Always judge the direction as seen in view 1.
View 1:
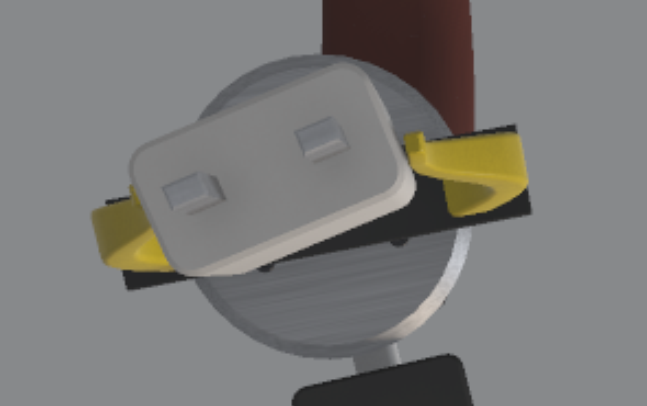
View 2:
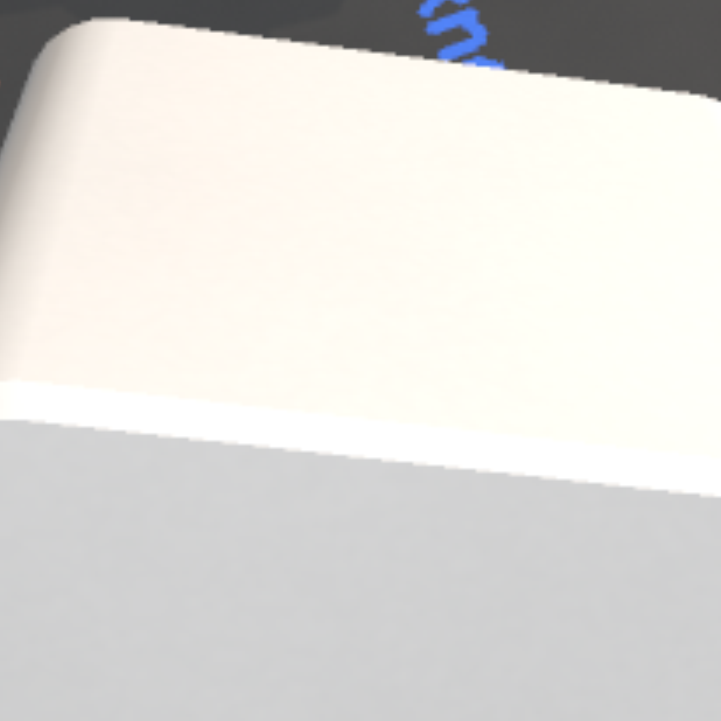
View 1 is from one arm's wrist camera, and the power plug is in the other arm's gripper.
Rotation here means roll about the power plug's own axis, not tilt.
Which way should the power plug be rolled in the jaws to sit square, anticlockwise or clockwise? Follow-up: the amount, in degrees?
11° clockwise
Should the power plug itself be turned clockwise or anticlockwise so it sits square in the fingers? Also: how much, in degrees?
11° clockwise
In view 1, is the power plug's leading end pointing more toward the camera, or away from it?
Toward
